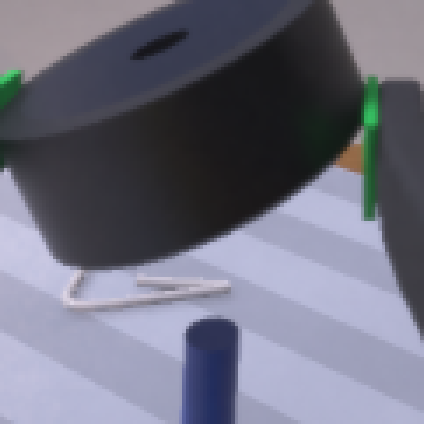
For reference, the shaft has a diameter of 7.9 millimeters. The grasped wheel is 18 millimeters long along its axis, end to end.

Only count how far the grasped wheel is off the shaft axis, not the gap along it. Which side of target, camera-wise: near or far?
Near.
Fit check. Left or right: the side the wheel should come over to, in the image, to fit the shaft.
Right
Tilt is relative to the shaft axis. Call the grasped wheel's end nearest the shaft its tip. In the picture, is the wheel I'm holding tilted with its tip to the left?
No
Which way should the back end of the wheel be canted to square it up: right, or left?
It should be canted right.
